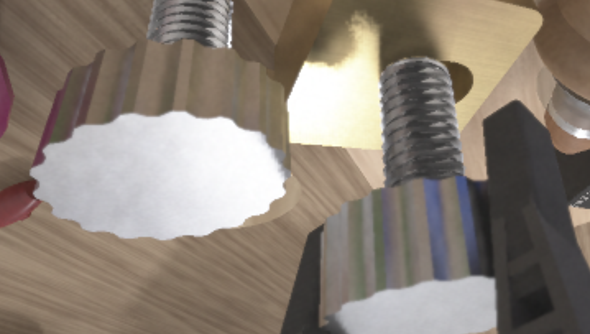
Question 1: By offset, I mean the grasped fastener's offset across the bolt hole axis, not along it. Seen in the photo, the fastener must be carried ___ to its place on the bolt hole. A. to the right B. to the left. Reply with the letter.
A
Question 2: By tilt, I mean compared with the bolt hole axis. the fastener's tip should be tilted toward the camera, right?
no
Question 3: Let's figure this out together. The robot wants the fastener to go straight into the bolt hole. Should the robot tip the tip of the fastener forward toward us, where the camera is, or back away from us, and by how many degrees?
Back away from us, 4 degrees.
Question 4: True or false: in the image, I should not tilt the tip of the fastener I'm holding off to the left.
False
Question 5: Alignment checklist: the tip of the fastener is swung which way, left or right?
right
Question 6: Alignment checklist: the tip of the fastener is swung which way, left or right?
right
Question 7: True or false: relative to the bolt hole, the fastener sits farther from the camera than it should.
False
